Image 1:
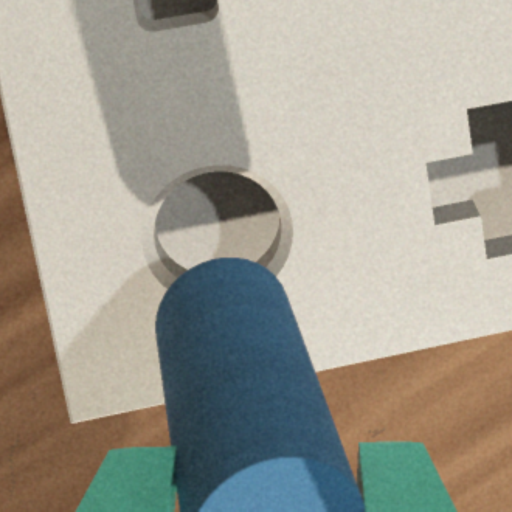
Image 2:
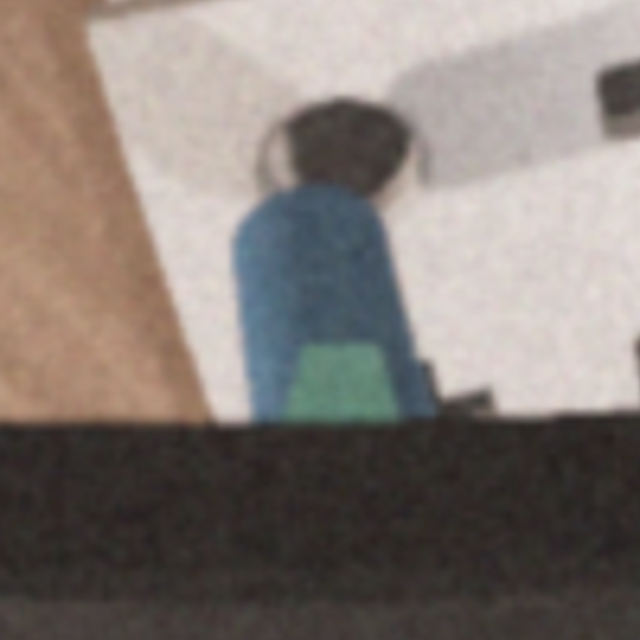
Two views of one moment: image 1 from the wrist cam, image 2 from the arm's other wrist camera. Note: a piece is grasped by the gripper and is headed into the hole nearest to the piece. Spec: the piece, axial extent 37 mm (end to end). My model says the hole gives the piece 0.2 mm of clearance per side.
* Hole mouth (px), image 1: [218, 235]
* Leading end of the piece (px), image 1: [223, 320]
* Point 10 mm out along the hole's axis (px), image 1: [218, 276]
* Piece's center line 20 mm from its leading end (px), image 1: [249, 424]
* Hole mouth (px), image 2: [343, 169]
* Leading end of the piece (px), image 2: [310, 247]
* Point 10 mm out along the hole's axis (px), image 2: [355, 229]
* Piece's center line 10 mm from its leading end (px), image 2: [324, 325]
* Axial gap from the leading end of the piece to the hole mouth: 1.16 cm
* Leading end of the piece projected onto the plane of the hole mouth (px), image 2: [299, 177]
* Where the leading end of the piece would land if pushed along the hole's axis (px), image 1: [222, 270]
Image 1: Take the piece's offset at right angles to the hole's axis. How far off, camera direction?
4.1 mm too far from the camera.
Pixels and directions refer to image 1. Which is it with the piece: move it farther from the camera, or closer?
Move it closer to the camera, 4.1 mm.
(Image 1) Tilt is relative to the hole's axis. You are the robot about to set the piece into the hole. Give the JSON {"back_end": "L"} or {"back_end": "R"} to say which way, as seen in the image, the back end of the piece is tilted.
{"back_end": "R"}
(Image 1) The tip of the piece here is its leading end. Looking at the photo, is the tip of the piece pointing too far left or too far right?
It's pointing too far left.
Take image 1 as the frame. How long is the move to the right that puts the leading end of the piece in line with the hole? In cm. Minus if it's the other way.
-0.04
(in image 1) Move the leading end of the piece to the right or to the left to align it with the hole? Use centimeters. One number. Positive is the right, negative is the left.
-0.04
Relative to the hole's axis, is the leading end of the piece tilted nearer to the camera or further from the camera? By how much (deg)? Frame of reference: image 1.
1° further
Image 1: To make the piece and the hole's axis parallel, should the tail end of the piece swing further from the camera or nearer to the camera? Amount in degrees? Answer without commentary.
1° further
